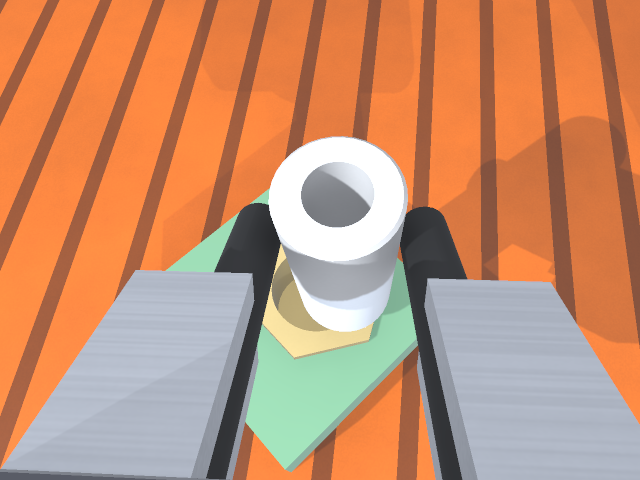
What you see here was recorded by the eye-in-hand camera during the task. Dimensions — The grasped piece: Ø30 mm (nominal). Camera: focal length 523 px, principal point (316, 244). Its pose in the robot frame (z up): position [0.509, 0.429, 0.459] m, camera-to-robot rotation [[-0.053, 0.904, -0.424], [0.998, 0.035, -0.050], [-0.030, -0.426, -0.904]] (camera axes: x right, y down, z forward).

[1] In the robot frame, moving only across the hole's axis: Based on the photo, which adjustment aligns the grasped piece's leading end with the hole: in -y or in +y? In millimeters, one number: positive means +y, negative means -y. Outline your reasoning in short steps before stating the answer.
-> Move right ≈ -9.9 mm, along [-0.06, 1.00, 0.00]
Move away from the camera ≈ 4.2 mm, along [-1.00, -0.06, 0.00]
y: -9.9 × 1.0 + 4.2 × -0.06 = -10.2 mm
Final answer: -10.2

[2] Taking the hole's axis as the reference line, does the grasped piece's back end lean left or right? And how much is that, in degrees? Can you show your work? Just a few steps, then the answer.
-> Leading end at (345, 287)
50 mm back along its center line: (340, 229)
If it were straight, that would be at (348, 217)
The difference has a component of 9.0 px left
At about 4.02 px/mm, that's 9.0 / 4.02 = 2.2 mm
Its back end leans asin(2.2 / 50) = 3° that way, so its leading end points right
Final answer: 3° left

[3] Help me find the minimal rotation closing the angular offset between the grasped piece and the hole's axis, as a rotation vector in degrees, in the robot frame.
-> [-2, -4, 0]

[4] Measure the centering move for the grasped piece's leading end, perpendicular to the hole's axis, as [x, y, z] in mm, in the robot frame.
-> [-3.6, -10.1, 0.0]

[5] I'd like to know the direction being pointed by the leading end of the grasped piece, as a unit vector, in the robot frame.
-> [-0.07, 0.04, -1.00]

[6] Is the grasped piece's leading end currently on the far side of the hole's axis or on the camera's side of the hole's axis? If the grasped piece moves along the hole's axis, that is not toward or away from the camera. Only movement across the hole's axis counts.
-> camera's side

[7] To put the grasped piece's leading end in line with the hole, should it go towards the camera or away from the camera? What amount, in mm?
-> 4.2 mm away

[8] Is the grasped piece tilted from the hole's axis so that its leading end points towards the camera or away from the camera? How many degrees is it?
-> 4° away

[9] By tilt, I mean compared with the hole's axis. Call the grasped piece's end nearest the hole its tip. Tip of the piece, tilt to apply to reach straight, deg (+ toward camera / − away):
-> 4°

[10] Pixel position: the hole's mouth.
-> (316, 287)

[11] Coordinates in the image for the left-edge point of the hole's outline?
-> (271, 288)

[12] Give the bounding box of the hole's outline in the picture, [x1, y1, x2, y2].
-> [271, 246, 361, 331]

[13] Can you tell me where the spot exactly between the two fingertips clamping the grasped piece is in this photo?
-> (340, 228)

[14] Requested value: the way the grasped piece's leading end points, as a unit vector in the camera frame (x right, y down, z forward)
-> [0.07, 0.37, 0.93]

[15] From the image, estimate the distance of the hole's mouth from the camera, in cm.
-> 18.8 cm

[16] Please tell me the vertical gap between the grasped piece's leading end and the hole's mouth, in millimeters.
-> 10.6

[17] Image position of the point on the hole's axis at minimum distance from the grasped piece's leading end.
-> (315, 276)
